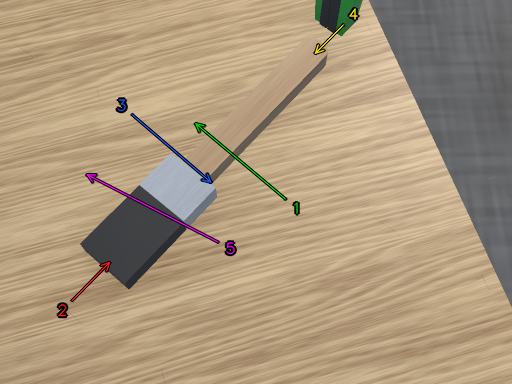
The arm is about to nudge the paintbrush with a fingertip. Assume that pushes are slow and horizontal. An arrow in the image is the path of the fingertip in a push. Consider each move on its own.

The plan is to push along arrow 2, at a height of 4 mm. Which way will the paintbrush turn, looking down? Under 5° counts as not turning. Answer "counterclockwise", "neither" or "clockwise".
neither

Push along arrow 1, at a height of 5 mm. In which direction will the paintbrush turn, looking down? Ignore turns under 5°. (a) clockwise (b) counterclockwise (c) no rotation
b

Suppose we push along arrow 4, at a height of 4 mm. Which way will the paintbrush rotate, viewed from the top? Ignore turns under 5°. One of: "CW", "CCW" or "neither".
neither
